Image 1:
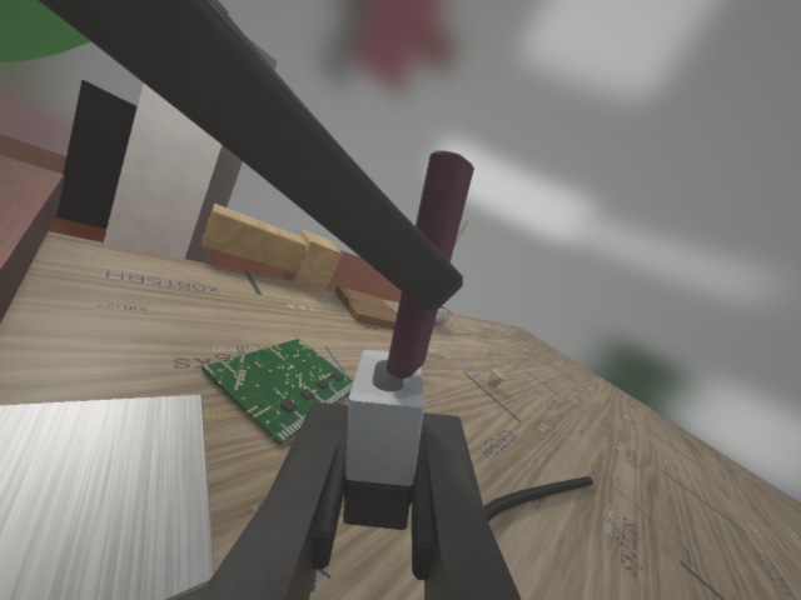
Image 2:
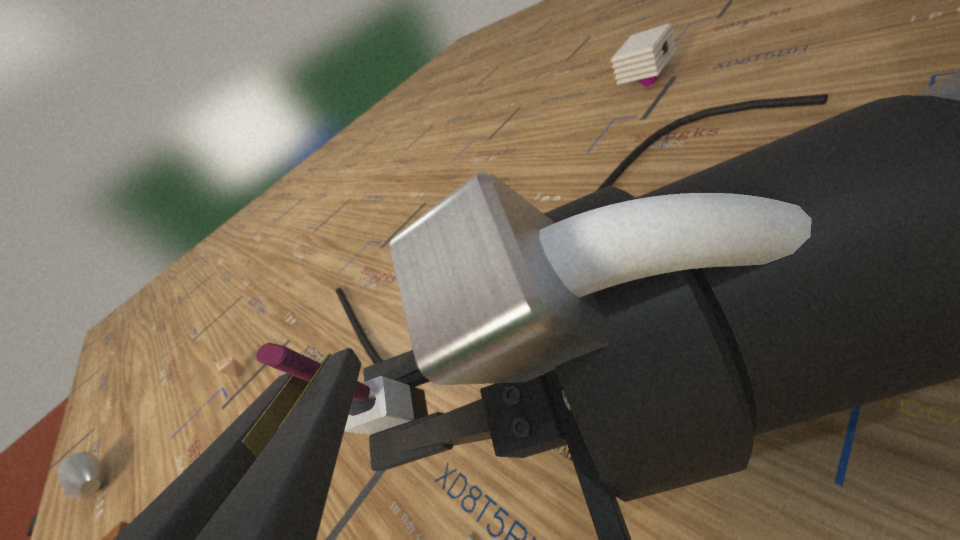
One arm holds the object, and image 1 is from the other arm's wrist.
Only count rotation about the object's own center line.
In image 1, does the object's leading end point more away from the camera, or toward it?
away
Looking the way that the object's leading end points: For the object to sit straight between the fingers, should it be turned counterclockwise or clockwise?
counterclockwise
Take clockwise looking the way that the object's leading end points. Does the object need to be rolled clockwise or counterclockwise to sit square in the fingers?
counterclockwise
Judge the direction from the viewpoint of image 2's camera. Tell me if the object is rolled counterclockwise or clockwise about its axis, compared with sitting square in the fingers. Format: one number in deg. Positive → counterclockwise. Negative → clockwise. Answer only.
-30
